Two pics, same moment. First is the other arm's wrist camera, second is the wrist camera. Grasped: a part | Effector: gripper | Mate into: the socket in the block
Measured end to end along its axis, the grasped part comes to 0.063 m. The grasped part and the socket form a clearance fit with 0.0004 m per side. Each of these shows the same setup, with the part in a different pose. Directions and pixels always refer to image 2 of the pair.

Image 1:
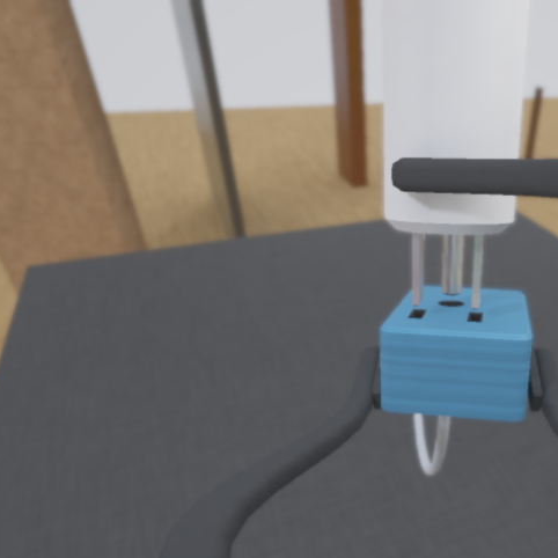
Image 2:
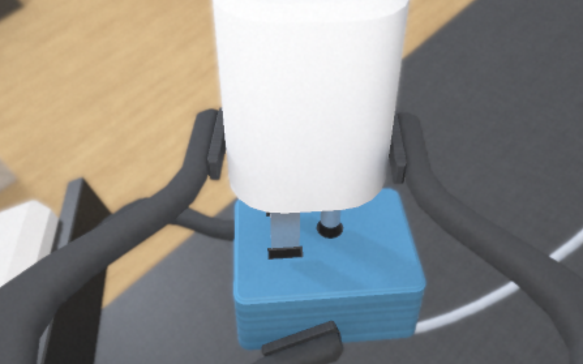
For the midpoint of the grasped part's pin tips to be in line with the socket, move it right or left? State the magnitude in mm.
0.0 mm
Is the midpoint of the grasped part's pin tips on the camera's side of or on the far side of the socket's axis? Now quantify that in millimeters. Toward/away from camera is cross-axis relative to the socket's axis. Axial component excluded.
0.0 mm
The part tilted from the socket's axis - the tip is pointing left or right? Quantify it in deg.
Left, 0.2°
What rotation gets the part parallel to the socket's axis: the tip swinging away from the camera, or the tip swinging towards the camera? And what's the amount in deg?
Away, 0.1°
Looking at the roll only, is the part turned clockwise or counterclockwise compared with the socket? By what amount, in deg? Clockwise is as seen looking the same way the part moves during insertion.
0.0°

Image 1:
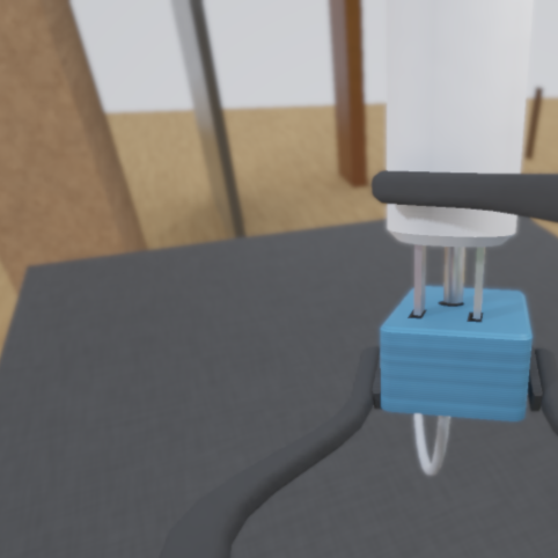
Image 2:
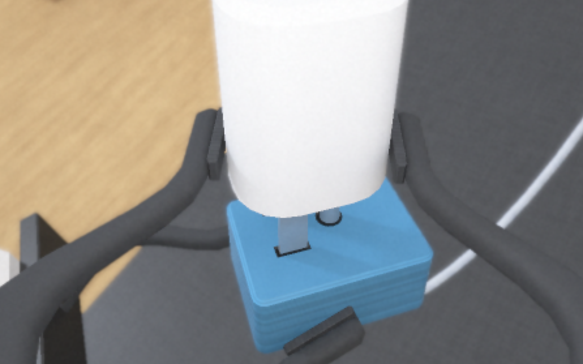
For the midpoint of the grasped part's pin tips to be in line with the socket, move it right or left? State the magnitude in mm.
Left, 0.1 mm
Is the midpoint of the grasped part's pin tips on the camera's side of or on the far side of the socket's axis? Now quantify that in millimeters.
Camera's side, 0.4 mm
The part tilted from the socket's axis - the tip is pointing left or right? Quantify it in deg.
0.0°
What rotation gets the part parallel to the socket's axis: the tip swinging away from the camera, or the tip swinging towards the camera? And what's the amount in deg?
Towards, 0.2°
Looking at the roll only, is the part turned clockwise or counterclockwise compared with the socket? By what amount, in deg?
0.0°

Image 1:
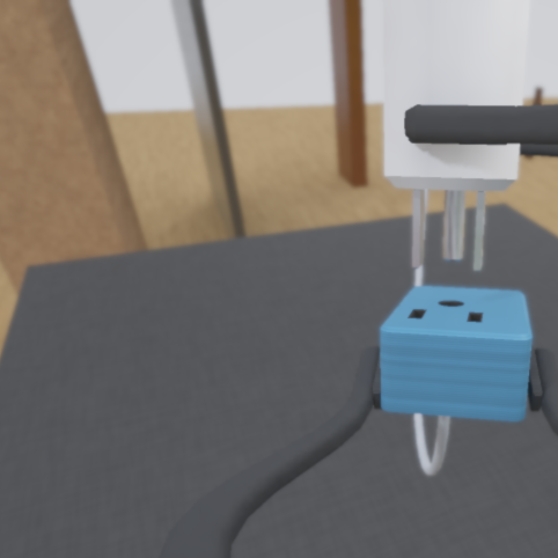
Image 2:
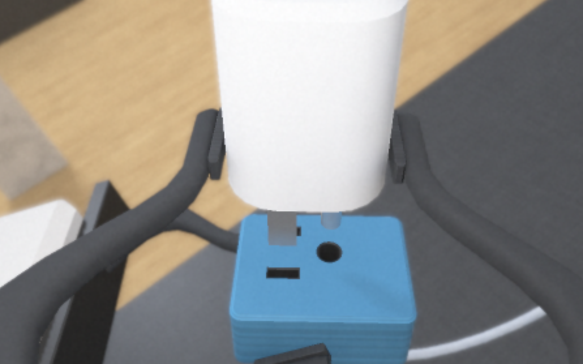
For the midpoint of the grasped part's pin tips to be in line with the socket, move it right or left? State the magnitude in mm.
0.0 mm
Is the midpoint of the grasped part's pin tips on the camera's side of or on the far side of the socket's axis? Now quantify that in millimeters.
0.0 mm
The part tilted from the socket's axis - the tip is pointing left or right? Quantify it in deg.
0.0°
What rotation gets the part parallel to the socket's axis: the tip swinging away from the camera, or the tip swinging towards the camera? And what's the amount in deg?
0.0°
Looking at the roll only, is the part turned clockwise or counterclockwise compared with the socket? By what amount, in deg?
0.0°

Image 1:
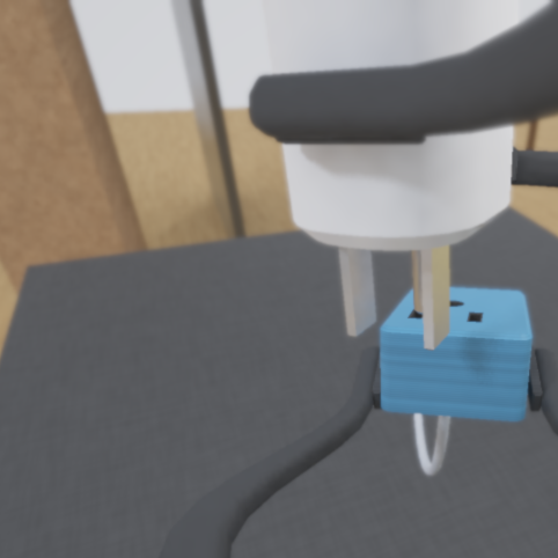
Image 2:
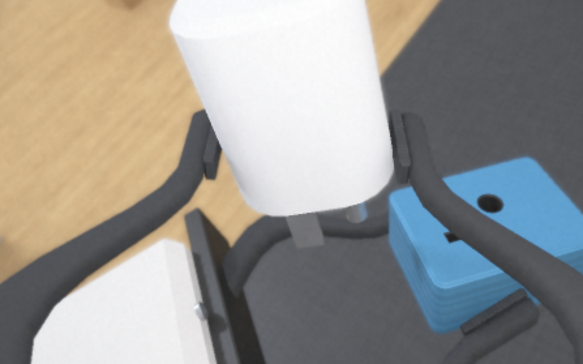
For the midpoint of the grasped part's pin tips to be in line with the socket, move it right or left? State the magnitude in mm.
Right, 32.2 mm
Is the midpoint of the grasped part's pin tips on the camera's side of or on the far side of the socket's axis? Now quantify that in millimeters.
Camera's side, 11.1 mm
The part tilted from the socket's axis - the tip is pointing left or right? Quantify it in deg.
Right, 7.6°
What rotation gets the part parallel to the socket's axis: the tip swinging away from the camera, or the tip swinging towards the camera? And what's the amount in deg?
Towards, 1.6°
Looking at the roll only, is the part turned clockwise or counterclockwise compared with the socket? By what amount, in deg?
Clockwise, 15.4°
